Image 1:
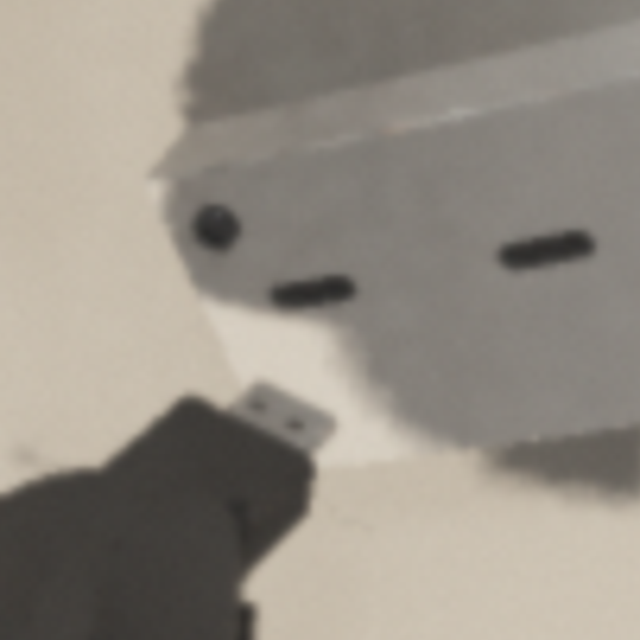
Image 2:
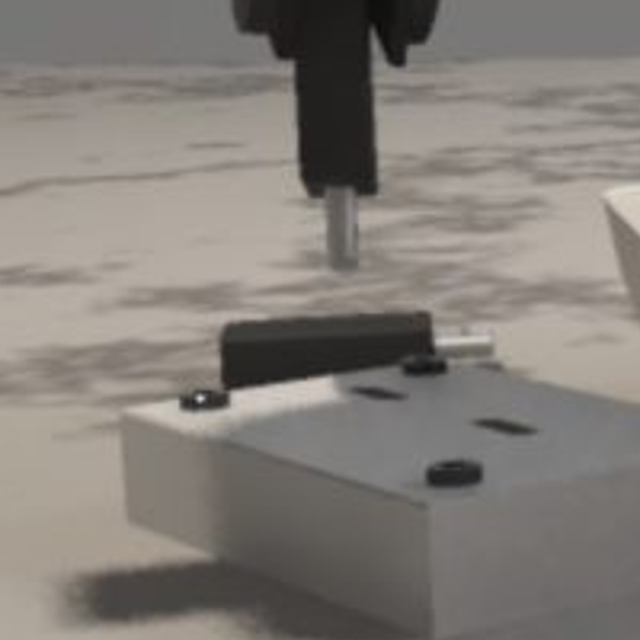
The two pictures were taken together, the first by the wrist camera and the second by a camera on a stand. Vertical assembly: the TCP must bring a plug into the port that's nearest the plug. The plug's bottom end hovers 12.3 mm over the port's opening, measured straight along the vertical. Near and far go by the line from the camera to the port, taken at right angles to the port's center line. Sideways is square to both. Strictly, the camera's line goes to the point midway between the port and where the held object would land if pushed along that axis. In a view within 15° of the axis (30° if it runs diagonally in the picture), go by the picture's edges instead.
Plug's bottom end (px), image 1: (296, 405)
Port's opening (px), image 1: (312, 293)
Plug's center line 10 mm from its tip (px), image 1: (228, 471)
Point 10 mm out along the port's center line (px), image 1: (274, 359)
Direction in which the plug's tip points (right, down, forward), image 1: [0.50, -0.30, 0.82]
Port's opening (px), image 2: (377, 393)
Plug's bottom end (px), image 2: (344, 266)
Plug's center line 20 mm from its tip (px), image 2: (333, 47)
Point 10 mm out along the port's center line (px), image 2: (371, 285)
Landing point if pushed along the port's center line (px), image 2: (351, 401)
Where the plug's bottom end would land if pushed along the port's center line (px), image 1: (341, 322)
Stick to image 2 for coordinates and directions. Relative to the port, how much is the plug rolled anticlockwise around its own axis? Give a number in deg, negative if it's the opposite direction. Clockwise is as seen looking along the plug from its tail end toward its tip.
-30
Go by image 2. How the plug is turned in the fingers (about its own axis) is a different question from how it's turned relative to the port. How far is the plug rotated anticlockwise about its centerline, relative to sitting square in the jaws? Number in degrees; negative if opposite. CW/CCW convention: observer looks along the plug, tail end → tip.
-12
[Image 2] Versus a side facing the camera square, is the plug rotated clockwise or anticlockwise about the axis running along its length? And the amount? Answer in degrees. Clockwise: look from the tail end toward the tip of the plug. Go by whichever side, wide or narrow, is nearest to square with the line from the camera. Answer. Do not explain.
Clockwise, 2°
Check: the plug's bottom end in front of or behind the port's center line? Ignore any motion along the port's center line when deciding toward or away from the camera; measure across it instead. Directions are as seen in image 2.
In front
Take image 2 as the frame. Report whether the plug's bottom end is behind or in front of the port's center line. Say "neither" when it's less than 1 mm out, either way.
In front
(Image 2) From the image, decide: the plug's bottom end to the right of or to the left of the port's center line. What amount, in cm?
Left, 0.23 cm
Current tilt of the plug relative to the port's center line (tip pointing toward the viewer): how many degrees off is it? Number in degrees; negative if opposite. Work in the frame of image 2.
14
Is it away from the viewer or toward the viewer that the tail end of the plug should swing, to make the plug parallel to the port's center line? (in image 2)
Toward
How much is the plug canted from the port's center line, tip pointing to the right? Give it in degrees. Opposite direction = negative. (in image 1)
13
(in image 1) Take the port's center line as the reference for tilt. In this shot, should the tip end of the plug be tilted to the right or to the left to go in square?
It should be tilted to the left.
